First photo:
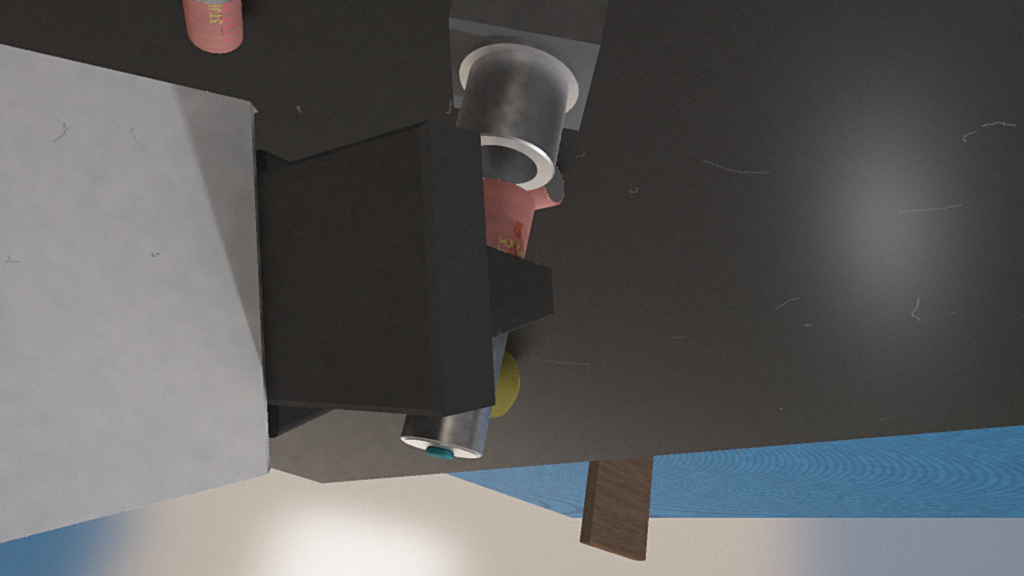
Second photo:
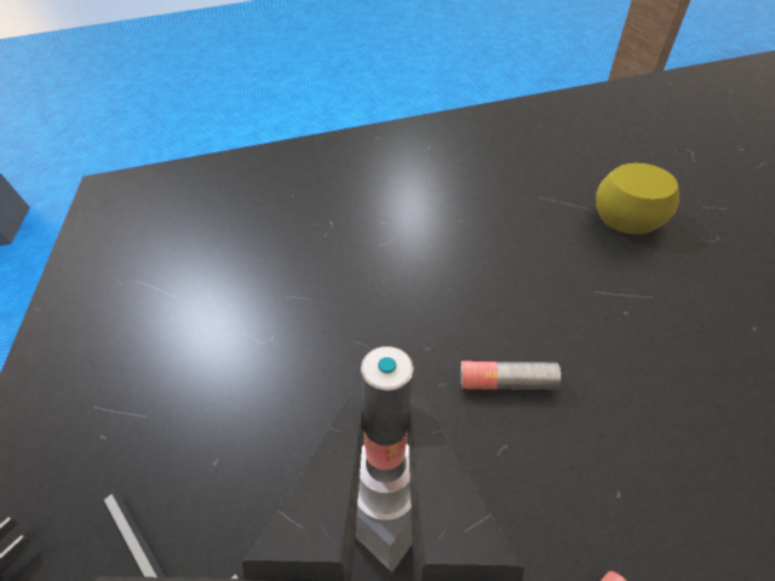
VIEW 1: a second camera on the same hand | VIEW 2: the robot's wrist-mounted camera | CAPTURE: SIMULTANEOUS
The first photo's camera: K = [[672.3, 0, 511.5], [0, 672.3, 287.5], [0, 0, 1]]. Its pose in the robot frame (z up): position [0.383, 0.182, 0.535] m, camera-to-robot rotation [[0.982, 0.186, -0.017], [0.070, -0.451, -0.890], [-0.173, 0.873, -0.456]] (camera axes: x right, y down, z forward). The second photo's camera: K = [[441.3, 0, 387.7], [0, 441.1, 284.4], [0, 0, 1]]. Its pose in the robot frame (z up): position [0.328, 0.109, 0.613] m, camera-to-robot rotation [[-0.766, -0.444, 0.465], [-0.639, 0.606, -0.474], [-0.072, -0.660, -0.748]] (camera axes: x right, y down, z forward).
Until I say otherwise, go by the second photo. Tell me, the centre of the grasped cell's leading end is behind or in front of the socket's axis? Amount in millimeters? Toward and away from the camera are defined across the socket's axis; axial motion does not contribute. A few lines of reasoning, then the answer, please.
The second photo: tip at (385, 450), socket at (385, 462)
The first photo: tip at (500, 196), socket at (501, 165)
Let g be the gap along the axis, d the offset away from the second photo's camera, and s the offset to the right in the second photo
s ≈ -0.3 mm
In the second photo it looks 3.9 mm out along the axis: 0.43 g + 0.9 d = 3.9
In the first photo it looks 6.0 mm out along the axis: 0.87 g + 0.36 d + 0.34 s = 6.0
Solving: g = 6.5 mm, d = 1.2 mm
Final answer: behind, 1.2 mm

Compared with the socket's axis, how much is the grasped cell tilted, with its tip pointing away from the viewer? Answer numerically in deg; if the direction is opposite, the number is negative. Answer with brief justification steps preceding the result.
Tip at (385, 450)
50 mm back along its center line: (387, 366)
If it were straight, that would be at (387, 362)
The difference has a component of 4.3 px toward the viewer
At about 2.97 px/mm, that's 4.3 / 2.97 = 1.4 mm
Its rear end leans asin(1.4 / 50) = 2° that way, so its tip points away from the viewer
Final answer: 2
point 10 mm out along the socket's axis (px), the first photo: (491, 209)
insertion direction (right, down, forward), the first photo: [0.18, -0.93, 0.33]
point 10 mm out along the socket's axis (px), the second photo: (386, 448)
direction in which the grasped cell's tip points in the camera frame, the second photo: [-0.01, 0.72, 0.70]
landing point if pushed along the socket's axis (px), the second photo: (385, 458)
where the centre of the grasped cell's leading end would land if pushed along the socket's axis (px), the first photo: (506, 168)

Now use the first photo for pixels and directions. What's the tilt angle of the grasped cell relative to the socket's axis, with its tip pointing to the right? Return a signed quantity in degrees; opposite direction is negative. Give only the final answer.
1
